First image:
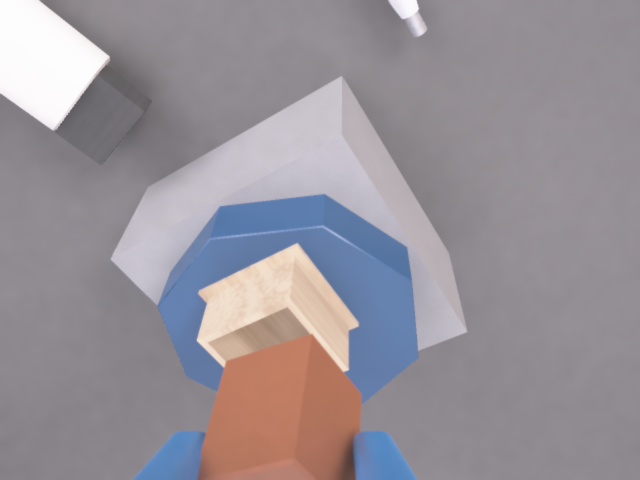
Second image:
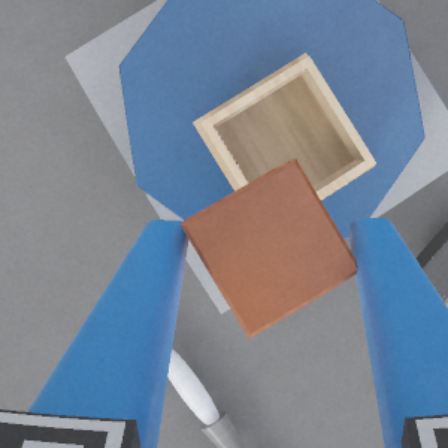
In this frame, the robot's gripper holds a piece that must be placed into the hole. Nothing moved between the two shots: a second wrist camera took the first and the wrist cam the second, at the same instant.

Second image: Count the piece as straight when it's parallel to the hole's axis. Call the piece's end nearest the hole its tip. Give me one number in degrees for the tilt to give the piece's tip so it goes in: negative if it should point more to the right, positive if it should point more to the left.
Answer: -4°

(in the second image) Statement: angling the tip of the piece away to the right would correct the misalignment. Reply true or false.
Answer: true

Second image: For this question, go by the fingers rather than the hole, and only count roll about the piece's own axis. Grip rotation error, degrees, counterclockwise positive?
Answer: +30°

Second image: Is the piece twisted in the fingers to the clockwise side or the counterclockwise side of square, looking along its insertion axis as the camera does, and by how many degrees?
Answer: the counterclockwise side, 30 degrees

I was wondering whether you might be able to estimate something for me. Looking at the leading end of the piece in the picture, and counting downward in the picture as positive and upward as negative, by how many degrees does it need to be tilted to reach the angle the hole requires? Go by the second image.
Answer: -4°

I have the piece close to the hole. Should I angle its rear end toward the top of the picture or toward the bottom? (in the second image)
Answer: Bottom

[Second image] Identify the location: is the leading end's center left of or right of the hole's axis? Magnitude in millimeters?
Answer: 6.8 mm left

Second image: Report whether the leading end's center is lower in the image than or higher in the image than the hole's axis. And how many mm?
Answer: 17.2 mm lower

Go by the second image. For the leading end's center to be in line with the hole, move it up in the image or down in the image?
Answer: up
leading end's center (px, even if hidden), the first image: [295, 375]
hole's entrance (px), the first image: [273, 355]
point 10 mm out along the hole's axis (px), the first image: [269, 388]
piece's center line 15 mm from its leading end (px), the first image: [283, 445]
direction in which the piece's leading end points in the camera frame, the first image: [0.10, -0.63, 0.77]
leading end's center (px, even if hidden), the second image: [257, 240]
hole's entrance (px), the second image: [289, 143]
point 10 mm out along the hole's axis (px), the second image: [292, 142]
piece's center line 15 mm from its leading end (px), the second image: [266, 245]
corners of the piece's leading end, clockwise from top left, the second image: [187, 221], [275, 171], [327, 257], [239, 309]
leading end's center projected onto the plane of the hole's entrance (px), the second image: [255, 228]
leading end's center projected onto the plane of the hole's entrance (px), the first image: [301, 301]

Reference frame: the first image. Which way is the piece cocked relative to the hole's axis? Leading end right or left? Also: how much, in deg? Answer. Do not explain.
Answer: 3° right

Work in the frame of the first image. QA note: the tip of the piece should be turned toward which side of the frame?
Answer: Left
